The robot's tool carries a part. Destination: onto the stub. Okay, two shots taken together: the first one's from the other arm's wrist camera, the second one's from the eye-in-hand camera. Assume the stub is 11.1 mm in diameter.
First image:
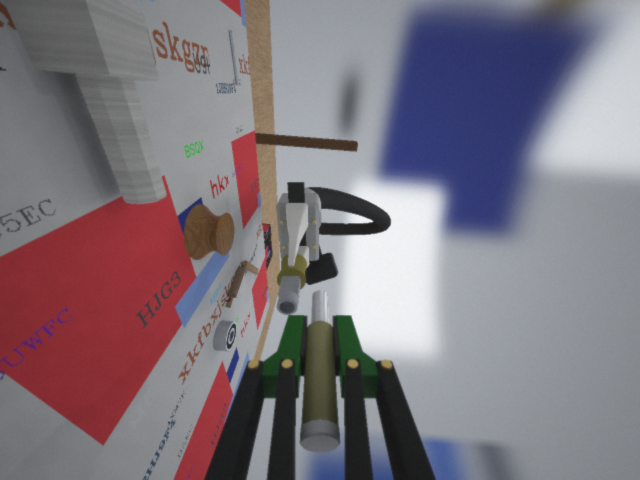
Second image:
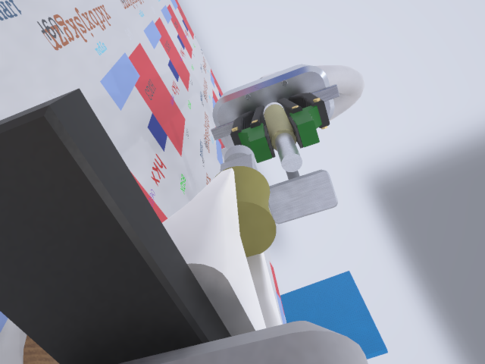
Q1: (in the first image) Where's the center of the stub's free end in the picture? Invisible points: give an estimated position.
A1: (320, 296)
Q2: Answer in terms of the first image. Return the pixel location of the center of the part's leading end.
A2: (287, 307)
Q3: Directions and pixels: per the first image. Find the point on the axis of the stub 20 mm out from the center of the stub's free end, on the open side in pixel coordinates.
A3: (320, 278)
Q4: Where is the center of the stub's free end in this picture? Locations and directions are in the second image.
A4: (291, 163)
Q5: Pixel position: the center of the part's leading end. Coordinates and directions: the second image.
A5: (239, 158)
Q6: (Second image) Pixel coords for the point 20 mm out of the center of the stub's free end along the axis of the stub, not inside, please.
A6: (298, 182)
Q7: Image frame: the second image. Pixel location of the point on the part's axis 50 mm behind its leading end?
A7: (239, 216)
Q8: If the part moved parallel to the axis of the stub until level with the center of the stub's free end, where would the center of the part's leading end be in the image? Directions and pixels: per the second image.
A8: (239, 156)
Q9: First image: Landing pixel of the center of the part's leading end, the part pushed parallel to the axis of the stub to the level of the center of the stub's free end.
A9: (286, 309)
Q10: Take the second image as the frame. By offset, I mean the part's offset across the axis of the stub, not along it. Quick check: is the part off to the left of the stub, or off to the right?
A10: It's off to the left.
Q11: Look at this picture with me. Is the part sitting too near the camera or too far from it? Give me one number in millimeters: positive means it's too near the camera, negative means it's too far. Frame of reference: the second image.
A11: +9.8 mm
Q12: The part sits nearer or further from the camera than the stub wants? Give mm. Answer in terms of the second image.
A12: Nearer, 9.8 mm.
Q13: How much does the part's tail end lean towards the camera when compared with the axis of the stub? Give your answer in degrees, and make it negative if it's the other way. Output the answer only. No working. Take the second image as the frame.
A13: 1
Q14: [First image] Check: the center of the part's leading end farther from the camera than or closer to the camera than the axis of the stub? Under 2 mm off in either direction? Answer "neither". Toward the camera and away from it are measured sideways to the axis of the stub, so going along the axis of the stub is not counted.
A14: Farther
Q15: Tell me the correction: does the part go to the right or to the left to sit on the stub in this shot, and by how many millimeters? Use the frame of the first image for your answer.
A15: To the right, 23.1 millimeters
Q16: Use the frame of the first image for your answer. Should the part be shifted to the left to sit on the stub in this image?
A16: No
